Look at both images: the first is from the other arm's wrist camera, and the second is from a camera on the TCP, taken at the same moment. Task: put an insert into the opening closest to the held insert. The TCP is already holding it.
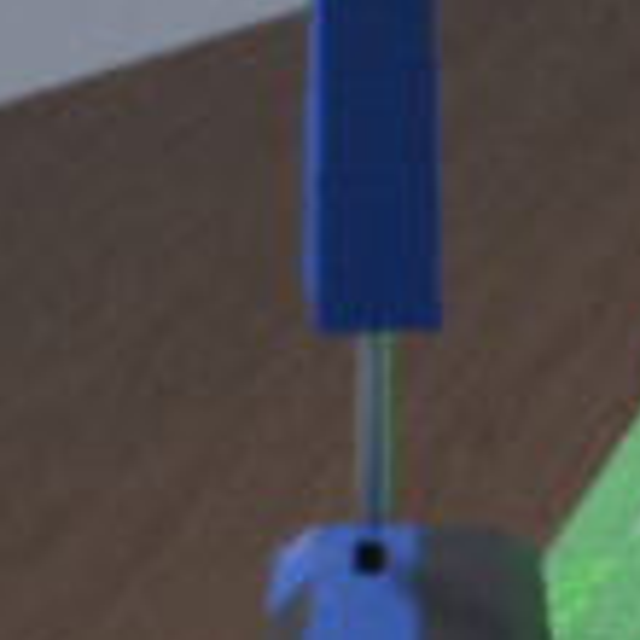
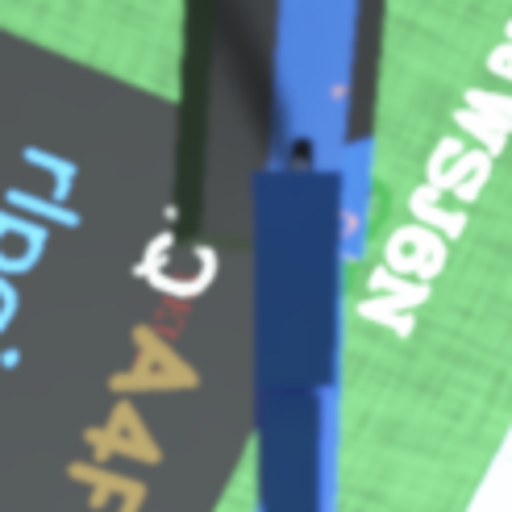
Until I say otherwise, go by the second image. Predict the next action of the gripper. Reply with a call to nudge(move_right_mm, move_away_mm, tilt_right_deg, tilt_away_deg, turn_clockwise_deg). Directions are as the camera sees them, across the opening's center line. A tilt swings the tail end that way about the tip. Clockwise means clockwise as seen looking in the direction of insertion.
nudge(0.1, -0.1, 0, 0, 5)
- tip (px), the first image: (370, 520)
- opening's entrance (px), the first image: (369, 556)
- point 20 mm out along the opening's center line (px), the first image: (368, 183)
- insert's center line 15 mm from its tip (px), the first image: (369, 240)
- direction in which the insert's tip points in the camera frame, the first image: [0.01, 0.97, 0.24]
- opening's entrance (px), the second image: (300, 175)
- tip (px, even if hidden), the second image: (299, 187)
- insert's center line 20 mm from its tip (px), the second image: (297, 310)
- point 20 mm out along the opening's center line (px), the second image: (298, 295)
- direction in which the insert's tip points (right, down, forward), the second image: [0.00, -0.62, 0.79]
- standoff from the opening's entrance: 2.0 mm
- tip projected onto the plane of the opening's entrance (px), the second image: (300, 176)
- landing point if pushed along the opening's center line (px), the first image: (370, 556)
